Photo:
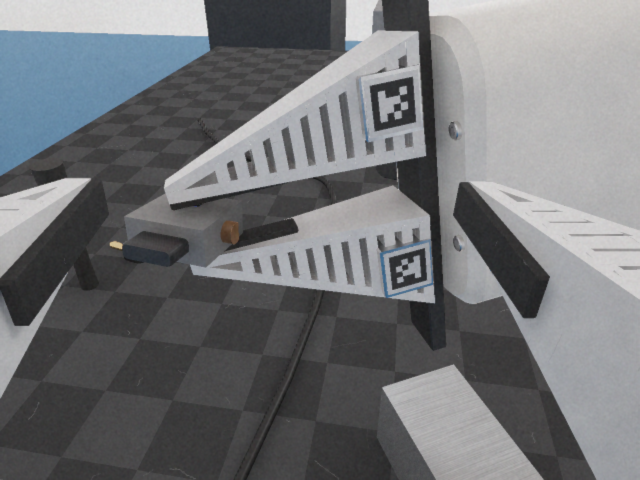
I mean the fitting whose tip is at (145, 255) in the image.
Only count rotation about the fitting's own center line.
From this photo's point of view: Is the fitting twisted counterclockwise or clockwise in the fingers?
Clockwise
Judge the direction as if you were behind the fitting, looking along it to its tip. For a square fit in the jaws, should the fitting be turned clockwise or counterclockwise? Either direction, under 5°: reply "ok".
Clockwise
